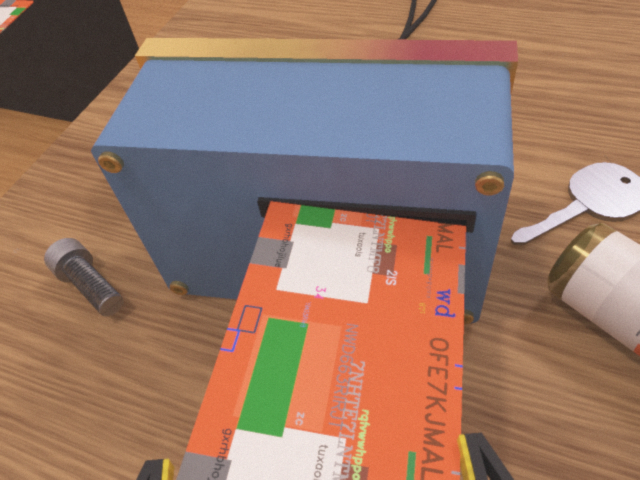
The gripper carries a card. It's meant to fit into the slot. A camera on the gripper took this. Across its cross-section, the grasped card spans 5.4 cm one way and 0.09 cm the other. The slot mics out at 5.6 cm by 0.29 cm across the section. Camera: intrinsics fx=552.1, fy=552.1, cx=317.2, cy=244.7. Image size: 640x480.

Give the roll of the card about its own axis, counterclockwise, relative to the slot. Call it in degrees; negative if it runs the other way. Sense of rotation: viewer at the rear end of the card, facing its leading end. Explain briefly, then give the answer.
Across its leading end, its midline runs from (275, 202) to (460, 226)
Matched to the slot, that would run from (276, 207) to (461, 220)
So it's rolled about 5° clockwise
=> -5
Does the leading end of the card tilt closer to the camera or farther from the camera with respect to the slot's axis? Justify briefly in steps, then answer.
If it were straight, the card would be seen about 50° from end-on
It's seen about 47° from end-on
Its rear end leans 50 - 47 = 3° closer to the camera, so its leading end points farther from the camera
=> farther
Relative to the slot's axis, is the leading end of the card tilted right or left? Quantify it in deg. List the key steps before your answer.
Leading end at (366, 214)
50 mm back along its center line: (336, 378)
If it were straight, that would be at (336, 383)
The difference has a component of 1.8 px left
At about 4.55 px/mm, that's 1.8 / 4.55 = 0.4 mm
Its rear end leans asin(0.4 / 50) = 0° that way
=> 0°
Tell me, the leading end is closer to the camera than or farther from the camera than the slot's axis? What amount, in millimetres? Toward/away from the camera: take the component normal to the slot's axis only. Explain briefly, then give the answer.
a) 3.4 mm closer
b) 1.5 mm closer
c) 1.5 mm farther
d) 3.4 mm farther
Leading end at (366, 214), slot at (362, 216)
Gap along the axis ≈ 0.3 mm
Pushed straight in, it lands at (366, 213)
Its miss has a component of 3.6 px closer to the camera
Scale that way ≈ 2.34 px/mm
Offset = 3.6 / 2.34 = 1.5 mm
=> b
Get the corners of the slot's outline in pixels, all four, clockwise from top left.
(265, 206), (467, 220), (465, 227), (267, 213)
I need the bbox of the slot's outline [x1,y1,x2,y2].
[265, 206, 467, 227]
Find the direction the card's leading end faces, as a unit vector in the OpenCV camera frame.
[0.19, -0.76, 0.63]
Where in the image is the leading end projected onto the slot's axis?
(362, 217)
